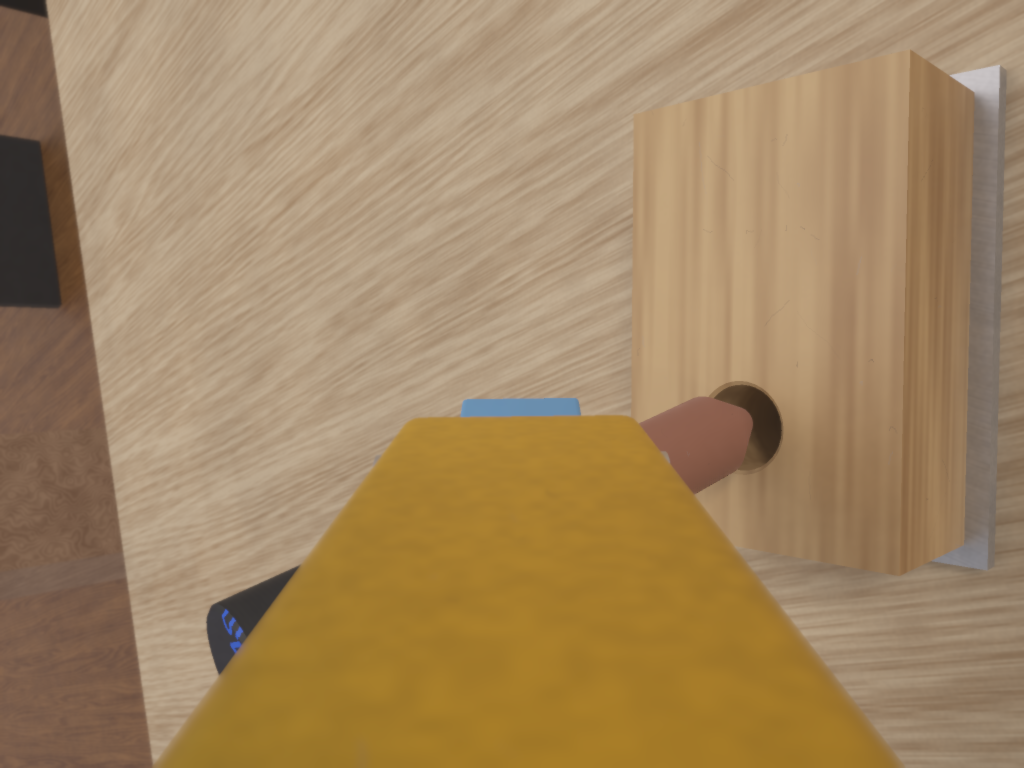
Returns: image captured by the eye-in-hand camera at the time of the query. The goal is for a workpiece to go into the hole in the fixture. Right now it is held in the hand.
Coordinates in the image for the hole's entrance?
(739, 427)
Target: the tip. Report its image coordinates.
(741, 420)
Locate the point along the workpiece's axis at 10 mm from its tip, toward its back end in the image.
(699, 441)
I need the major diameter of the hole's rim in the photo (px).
86 px
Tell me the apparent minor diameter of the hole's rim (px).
76 px
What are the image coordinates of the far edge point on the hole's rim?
(702, 431)
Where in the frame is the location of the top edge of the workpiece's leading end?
(736, 407)
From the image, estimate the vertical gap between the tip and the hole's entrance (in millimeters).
0.8 mm
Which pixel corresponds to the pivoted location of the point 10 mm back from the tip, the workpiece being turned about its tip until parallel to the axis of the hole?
(705, 424)
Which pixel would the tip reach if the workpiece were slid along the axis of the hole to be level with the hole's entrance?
(743, 420)
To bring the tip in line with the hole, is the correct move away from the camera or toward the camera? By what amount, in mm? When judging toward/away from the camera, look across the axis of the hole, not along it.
Away, 0.8 mm
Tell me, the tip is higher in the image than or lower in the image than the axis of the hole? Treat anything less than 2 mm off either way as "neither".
neither
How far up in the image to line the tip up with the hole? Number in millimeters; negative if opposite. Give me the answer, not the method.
-1.1
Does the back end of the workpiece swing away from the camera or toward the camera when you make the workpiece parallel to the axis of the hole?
Toward
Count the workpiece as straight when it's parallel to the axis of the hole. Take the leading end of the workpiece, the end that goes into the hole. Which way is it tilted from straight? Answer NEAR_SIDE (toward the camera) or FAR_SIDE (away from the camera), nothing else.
NEAR_SIDE
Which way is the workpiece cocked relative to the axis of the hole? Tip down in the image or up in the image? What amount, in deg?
Up, 14°
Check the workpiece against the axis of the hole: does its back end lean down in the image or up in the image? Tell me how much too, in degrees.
Down, 14°
